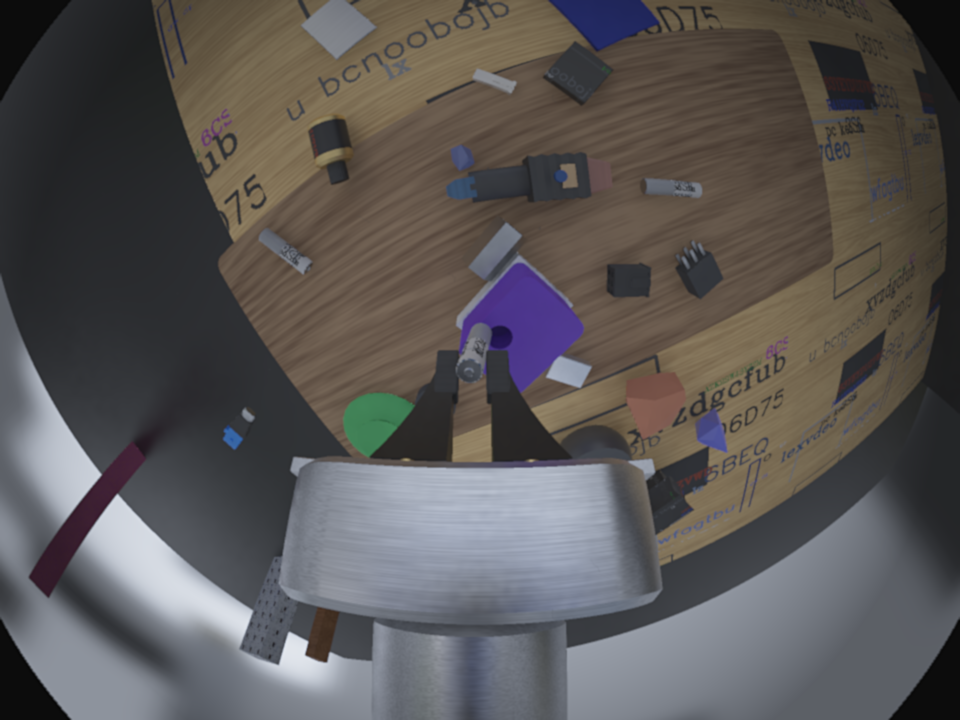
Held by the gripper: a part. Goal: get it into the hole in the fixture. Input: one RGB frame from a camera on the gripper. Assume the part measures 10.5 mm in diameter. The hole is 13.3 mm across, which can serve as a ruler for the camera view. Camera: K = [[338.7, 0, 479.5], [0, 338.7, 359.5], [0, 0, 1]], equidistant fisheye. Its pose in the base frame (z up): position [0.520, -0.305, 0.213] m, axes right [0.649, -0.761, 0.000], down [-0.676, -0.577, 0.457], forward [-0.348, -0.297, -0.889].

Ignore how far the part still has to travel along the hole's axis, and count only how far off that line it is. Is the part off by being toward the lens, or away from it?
Toward the lens, 3.9 mm.
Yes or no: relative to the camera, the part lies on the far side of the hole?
No
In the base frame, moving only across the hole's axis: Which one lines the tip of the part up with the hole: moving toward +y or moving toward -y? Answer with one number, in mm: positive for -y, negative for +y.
9.3
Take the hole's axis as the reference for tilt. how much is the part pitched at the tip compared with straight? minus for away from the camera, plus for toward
-3°
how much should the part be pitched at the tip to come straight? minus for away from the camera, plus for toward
+3°
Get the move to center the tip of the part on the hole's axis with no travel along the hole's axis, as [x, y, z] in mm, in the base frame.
[3.8, -9.3, 0.0]
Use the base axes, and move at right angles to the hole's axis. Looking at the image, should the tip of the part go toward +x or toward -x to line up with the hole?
+x
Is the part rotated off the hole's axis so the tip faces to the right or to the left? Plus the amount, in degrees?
right, 6°
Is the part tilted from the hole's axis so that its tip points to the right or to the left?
right
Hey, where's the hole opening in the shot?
(499, 337)
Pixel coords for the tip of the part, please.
(481, 332)
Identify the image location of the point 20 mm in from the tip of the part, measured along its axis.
(476, 347)
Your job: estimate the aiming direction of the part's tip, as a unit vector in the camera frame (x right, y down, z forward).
[0.11, -0.41, 0.91]
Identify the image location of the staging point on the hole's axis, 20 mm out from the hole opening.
(502, 355)
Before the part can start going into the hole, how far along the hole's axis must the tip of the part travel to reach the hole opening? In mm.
1.4 mm
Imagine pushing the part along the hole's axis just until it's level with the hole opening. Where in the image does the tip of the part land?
(481, 331)
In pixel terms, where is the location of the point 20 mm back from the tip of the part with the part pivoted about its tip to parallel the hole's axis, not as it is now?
(481, 350)
